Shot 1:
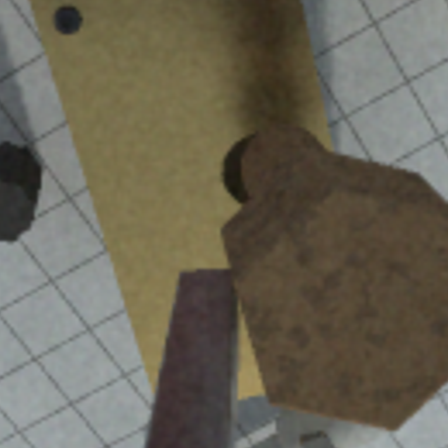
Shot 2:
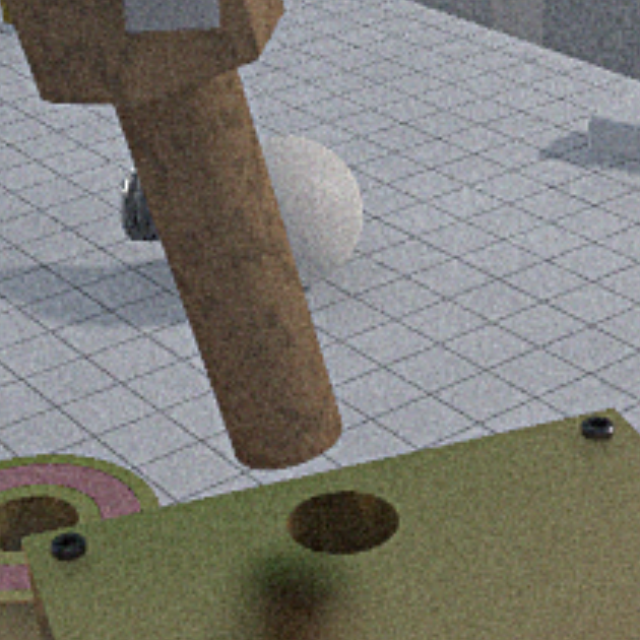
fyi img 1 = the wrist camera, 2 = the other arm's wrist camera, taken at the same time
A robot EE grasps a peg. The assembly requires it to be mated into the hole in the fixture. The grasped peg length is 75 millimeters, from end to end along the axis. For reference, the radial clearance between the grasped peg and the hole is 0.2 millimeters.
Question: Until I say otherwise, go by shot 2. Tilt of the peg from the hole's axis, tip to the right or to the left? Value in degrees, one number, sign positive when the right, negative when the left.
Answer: 12

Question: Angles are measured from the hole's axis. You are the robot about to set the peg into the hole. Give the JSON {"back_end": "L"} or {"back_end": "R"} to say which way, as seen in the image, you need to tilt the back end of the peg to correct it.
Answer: {"back_end": "R"}

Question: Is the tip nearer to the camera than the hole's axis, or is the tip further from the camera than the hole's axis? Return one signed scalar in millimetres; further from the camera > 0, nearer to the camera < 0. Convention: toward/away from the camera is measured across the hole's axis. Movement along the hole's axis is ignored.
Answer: 2

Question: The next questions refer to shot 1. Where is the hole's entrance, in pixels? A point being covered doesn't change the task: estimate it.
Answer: (263,171)

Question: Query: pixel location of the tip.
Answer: (284,167)

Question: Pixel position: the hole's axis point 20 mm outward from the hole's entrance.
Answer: (271,221)

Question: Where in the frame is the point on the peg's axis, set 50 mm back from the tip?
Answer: (330,250)

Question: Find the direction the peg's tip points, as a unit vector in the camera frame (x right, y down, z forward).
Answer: [-0.07, -0.23, 0.97]

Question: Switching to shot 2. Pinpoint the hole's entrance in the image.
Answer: (342,521)

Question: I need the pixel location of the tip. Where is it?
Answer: (288,438)

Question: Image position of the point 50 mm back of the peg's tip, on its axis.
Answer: (171,74)

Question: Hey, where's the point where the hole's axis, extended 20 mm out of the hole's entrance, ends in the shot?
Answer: (336,393)

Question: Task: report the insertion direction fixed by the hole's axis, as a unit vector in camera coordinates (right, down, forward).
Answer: [0.03, 0.81, 0.59]

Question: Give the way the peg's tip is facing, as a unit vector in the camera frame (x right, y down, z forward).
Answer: [0.24, 0.79, 0.57]

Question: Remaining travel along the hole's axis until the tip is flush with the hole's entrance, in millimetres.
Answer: 12 mm

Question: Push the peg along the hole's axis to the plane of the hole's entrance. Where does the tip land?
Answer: (294,515)

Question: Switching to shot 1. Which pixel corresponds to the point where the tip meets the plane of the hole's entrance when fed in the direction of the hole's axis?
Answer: (278,138)

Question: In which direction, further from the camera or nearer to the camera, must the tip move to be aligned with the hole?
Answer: further

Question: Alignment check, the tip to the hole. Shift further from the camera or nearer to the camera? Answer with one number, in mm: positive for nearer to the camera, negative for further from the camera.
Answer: -6
